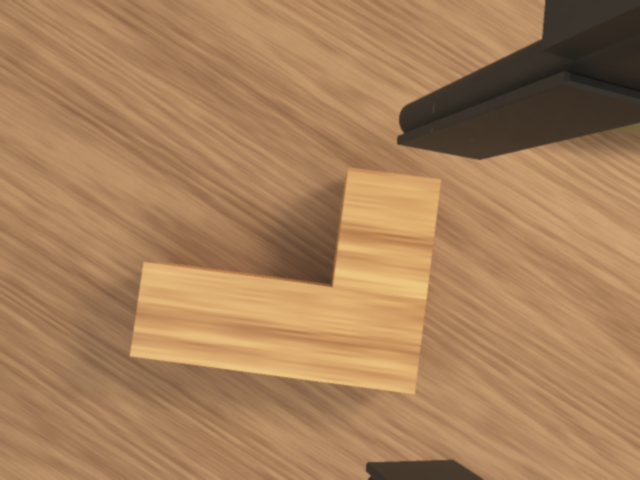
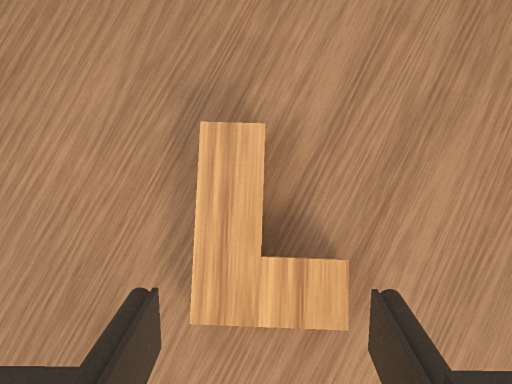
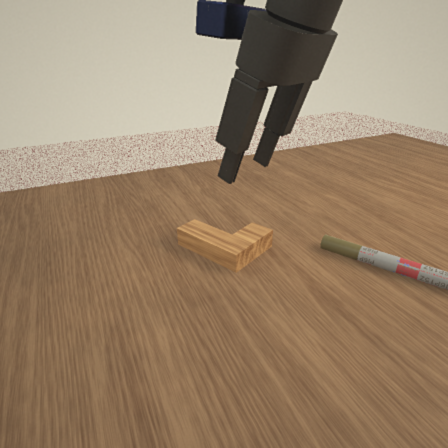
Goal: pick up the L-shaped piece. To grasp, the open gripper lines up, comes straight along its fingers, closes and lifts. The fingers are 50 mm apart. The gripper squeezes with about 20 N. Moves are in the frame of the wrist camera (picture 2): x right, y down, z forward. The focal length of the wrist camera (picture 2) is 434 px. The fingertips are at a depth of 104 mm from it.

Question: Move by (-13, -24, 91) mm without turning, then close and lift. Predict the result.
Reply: It's held firmly, and lifts cleanly.
